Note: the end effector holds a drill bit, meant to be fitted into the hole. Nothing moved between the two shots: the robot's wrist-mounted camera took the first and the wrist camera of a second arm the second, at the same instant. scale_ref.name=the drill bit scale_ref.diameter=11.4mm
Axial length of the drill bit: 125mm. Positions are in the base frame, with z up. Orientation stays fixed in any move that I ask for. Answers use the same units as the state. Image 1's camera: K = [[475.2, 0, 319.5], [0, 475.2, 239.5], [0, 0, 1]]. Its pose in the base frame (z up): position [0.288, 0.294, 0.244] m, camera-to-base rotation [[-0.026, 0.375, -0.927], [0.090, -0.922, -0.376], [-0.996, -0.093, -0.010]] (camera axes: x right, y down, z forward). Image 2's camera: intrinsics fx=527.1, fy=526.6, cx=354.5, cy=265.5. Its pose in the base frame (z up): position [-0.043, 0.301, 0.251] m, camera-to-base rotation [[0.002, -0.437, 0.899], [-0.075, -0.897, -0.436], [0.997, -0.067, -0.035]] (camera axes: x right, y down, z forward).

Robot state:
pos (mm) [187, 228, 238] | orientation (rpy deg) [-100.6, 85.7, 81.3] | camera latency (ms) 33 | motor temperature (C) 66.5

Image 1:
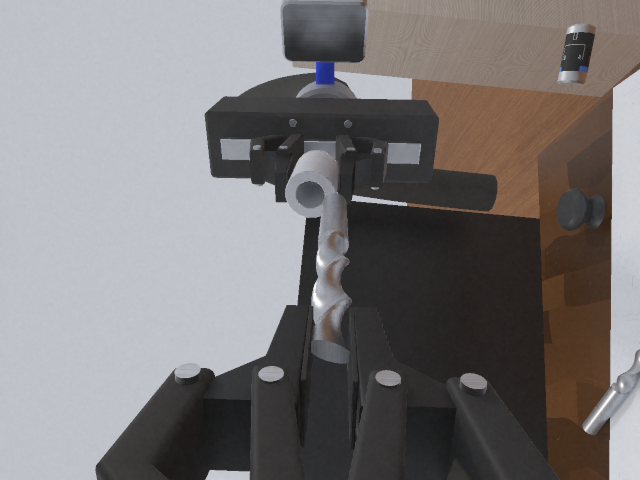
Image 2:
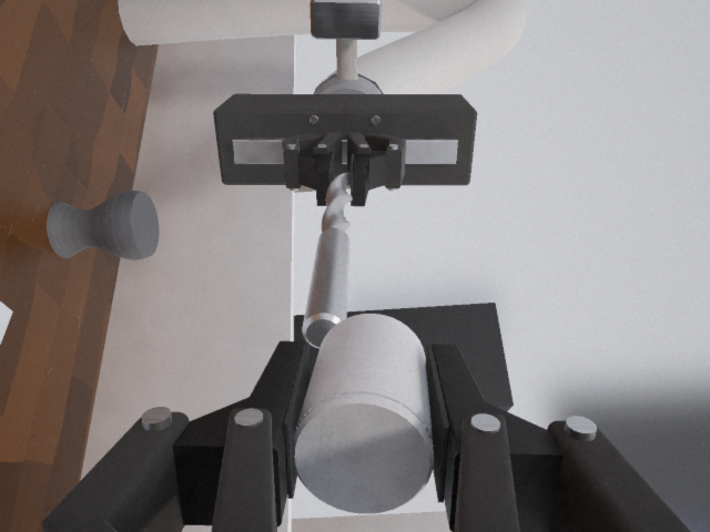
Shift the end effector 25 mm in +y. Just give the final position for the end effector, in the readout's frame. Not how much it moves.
[187, 253, 238]
